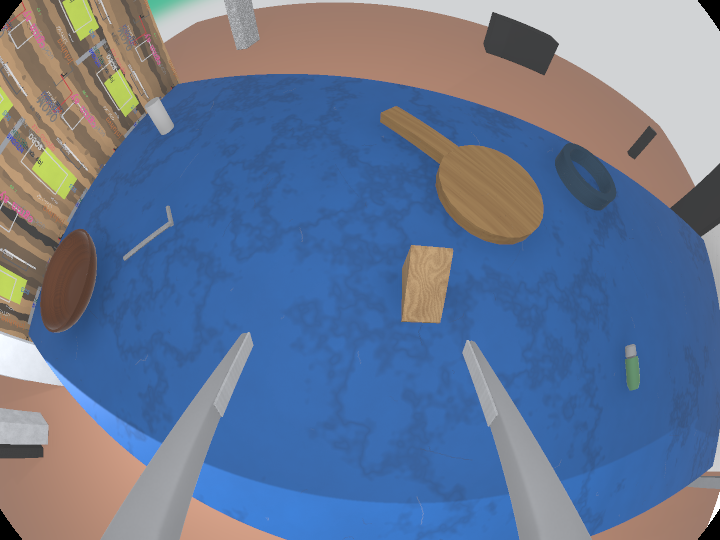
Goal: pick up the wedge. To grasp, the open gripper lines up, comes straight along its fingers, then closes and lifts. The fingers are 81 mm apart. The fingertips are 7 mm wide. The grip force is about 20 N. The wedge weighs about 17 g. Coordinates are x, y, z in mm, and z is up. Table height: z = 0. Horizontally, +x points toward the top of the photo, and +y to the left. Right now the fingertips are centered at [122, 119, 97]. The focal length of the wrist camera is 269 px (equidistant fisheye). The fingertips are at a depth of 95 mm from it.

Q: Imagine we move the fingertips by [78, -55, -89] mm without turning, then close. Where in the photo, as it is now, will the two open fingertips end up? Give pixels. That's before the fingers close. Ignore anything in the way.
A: [376, 254] and [474, 259]

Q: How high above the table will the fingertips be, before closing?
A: 8 mm

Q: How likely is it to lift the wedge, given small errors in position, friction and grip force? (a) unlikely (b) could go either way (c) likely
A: c

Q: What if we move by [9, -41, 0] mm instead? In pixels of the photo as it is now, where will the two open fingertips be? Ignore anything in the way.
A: [358, 317] and [542, 316]

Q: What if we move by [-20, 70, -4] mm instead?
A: [130, 366] and [280, 400]
